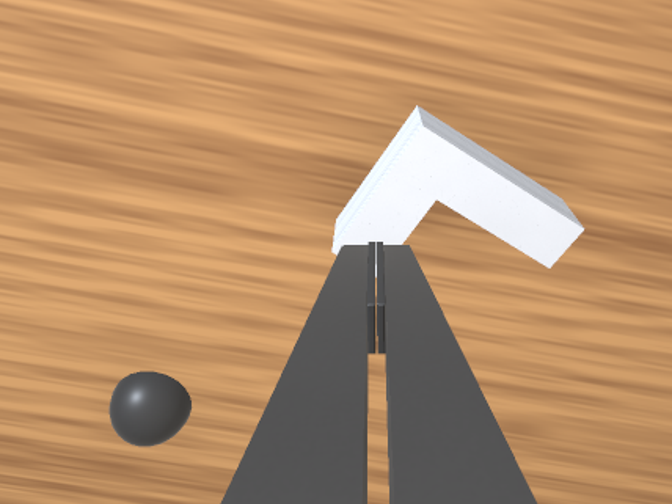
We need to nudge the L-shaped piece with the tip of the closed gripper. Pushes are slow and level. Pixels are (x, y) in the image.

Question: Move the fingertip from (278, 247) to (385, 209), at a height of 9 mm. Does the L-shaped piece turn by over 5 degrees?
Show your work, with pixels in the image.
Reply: In the image, it goes mostly right.
The center of mass is at (447, 194). Projected to the push's height, it's at (445, 189).
The push's line passes through the center of mass.
Pushing right, through the center of mass, slides it with almost no turn.
Answer: No
